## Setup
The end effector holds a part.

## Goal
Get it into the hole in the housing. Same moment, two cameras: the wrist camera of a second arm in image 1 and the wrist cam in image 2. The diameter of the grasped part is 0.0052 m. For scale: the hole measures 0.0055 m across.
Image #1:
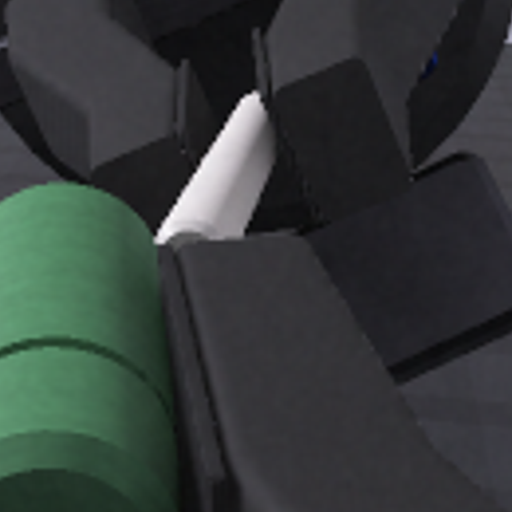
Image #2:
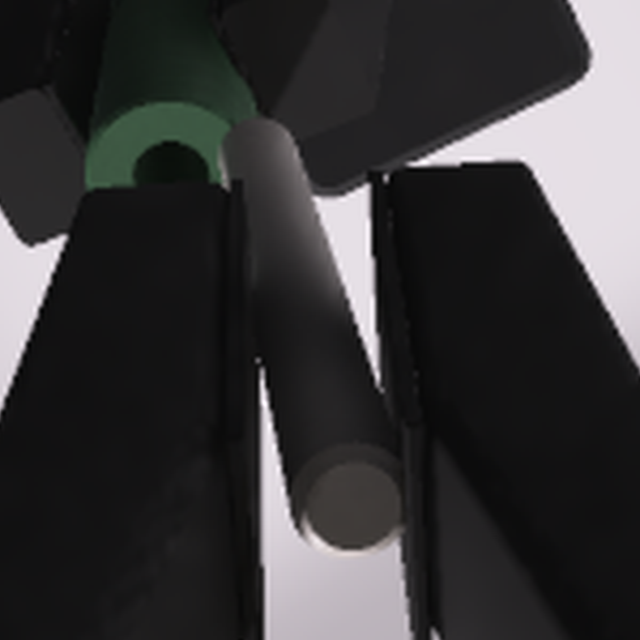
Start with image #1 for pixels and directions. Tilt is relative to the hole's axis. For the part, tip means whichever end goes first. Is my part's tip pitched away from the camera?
No.

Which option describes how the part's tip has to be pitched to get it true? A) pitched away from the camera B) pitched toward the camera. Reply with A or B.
A

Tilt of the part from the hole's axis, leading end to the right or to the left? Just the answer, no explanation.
Left

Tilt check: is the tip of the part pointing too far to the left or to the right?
left

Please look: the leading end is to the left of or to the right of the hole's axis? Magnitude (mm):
Right, 8 mm

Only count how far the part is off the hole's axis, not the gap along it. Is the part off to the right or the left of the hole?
It's off to the right.

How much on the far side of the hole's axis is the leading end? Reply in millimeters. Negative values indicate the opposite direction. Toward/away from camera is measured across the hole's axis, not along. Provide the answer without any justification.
2

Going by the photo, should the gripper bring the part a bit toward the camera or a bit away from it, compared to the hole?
A bit toward the camera, 2 mm.
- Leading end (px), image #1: (188, 259)
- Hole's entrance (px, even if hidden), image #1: (62, 275)
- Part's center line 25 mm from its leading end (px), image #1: (226, 187)
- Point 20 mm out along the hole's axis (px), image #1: (67, 169)
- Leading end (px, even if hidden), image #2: (257, 153)
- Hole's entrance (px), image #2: (171, 176)
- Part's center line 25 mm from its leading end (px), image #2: (287, 262)
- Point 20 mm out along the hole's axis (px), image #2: (159, 318)
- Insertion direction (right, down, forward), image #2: [-0.04, -0.50, 0.87]
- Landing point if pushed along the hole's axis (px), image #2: (257, 104)
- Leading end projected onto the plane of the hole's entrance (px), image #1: (193, 306)

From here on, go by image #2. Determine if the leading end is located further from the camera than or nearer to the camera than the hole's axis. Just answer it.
Nearer

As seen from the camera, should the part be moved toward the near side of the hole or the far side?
far

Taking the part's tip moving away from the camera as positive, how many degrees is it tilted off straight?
12°

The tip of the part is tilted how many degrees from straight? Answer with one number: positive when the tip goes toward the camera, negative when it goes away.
-12°
